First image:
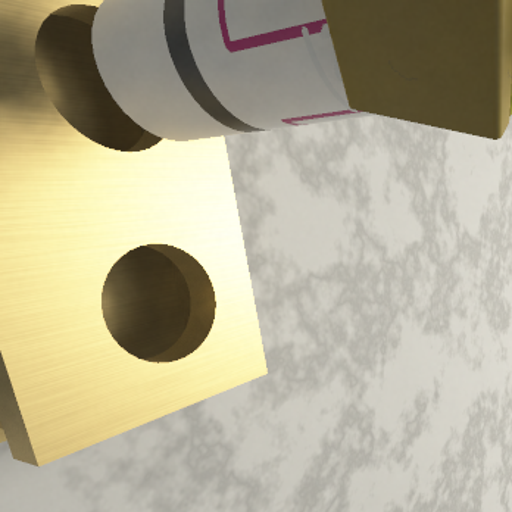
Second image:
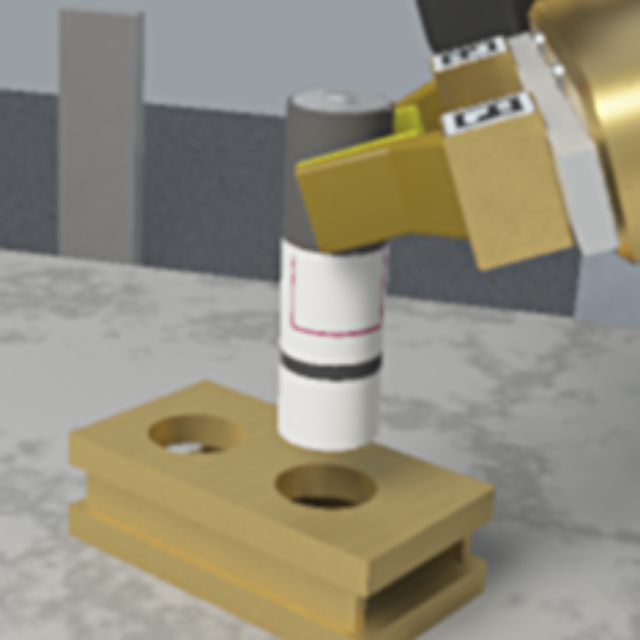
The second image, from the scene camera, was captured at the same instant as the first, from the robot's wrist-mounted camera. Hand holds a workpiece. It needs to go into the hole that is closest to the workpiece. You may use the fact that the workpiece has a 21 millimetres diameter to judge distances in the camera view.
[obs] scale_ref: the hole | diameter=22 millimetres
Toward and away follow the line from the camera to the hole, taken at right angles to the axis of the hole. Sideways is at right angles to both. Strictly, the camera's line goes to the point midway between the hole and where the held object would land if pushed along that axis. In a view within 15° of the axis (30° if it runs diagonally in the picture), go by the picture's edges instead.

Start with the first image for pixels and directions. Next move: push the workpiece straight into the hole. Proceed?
Yes. It's lined up and straight, so slide it straight in.
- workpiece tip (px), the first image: (162, 69)
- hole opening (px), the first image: (112, 81)
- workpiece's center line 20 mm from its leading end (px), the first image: (256, 47)
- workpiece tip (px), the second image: (328, 429)
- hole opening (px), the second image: (325, 485)
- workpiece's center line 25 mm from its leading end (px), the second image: (333, 318)
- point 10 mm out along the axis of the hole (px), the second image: (328, 443)
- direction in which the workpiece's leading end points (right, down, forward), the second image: [-0.02, 0.93, 0.36]
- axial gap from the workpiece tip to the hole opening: 13.1 mm
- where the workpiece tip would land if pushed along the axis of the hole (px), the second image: (325, 485)
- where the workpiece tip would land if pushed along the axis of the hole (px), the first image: (112, 82)
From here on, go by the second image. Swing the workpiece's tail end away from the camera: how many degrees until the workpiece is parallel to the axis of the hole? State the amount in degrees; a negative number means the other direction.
+1
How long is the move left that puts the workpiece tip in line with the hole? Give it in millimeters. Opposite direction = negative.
-0.1
